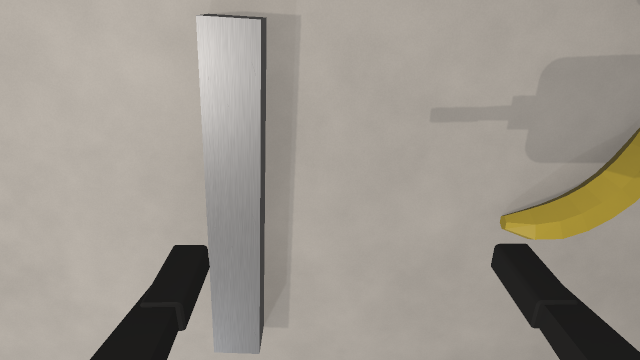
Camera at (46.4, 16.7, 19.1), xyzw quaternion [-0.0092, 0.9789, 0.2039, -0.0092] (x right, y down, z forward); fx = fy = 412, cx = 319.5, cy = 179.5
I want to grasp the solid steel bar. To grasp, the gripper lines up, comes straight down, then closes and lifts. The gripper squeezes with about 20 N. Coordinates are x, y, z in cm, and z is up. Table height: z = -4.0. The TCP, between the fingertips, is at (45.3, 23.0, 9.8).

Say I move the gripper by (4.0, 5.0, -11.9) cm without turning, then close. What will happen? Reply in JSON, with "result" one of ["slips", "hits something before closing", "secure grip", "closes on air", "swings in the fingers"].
{"result": "secure grip"}

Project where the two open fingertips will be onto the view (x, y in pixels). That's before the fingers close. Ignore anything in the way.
(195, 211) and (326, 211)

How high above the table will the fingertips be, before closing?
2.0 cm
